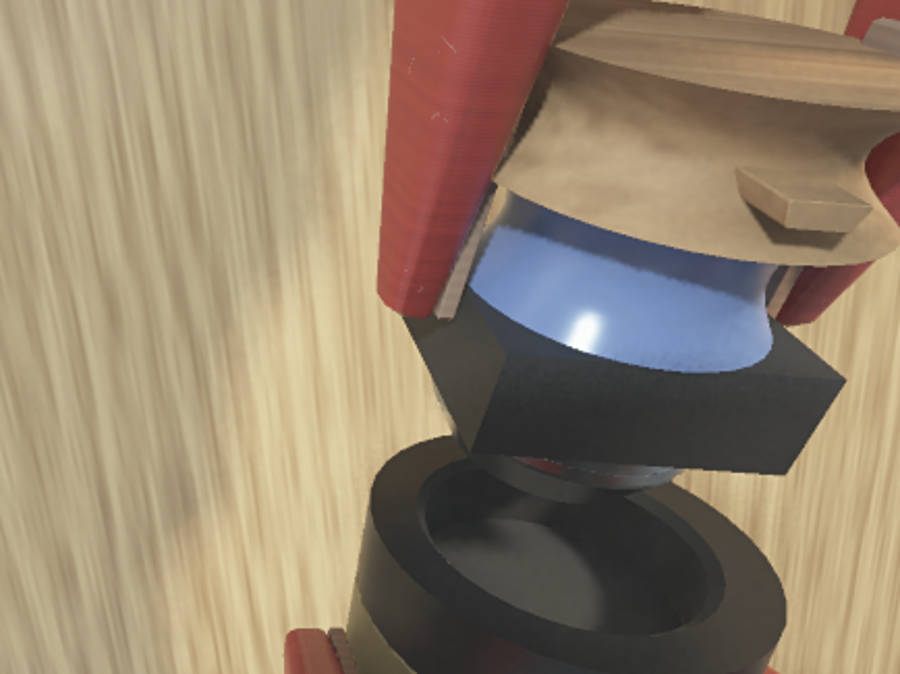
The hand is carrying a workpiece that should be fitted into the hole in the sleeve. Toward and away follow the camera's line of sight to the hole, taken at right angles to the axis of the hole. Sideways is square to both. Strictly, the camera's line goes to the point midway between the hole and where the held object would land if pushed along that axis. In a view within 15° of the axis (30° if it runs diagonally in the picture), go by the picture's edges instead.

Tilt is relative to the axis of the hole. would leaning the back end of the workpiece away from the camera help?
yes
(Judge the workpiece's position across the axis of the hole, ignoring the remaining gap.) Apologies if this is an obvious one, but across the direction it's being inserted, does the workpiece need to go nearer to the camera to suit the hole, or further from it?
nearer
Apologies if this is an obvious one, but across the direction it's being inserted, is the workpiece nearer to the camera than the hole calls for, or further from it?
further
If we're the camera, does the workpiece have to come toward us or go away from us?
toward us
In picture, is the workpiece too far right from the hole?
No
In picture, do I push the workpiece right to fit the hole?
Yes
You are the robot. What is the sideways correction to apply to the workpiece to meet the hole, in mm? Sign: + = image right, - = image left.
+4.1 mm
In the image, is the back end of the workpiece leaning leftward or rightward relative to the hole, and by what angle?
Rightward, 6°
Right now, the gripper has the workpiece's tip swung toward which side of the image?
Left
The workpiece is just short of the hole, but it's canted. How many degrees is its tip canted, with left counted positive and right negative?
+6°
